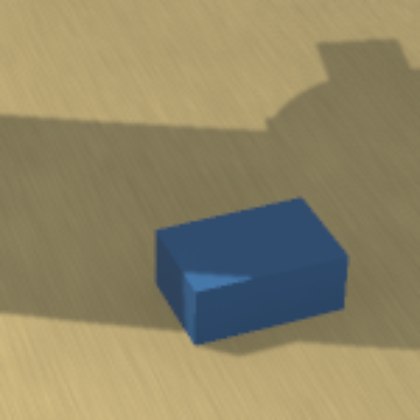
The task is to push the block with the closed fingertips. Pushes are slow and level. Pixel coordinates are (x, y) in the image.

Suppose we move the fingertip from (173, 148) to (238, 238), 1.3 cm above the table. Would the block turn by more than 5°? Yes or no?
No
